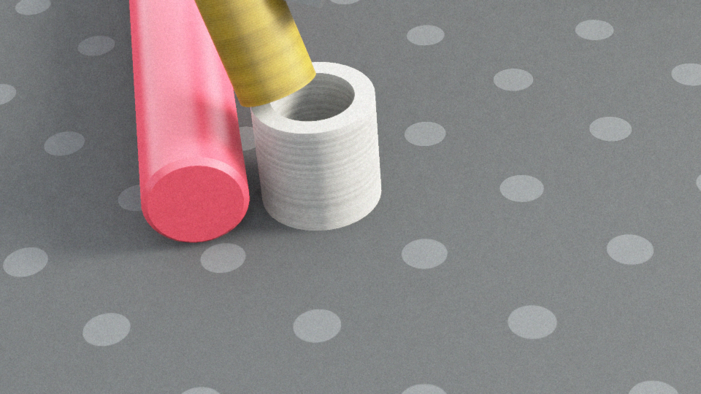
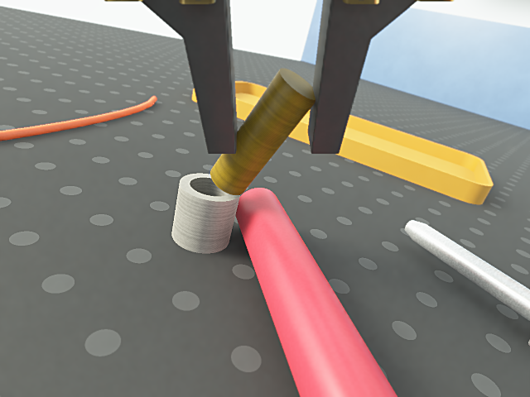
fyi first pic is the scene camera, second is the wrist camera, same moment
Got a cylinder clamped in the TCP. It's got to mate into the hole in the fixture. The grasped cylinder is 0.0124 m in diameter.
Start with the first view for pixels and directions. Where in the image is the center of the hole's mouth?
(312,96)
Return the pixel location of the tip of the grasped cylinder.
(277,87)
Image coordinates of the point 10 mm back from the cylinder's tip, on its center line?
(252,28)
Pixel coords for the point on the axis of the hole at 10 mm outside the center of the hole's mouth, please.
(306,41)
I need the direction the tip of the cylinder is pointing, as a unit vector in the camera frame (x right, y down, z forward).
[0.37, 0.86, 0.35]
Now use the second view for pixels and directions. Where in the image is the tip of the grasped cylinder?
(228,180)
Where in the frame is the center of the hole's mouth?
(210,186)
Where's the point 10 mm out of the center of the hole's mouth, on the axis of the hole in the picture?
(216,156)
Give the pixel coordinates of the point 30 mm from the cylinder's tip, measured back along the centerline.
(282,106)
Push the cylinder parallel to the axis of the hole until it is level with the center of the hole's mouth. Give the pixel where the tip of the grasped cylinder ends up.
(226,187)
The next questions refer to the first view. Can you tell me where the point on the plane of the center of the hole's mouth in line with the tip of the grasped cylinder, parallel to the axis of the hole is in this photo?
(279,102)
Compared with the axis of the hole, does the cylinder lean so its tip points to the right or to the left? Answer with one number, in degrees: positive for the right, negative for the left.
16.5
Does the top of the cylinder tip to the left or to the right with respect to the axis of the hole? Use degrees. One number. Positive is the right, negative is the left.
-16.5
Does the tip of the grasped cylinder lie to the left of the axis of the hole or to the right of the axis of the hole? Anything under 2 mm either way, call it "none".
Left
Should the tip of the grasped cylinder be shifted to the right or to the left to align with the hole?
Right
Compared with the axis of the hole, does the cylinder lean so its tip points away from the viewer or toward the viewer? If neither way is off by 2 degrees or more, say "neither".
Toward
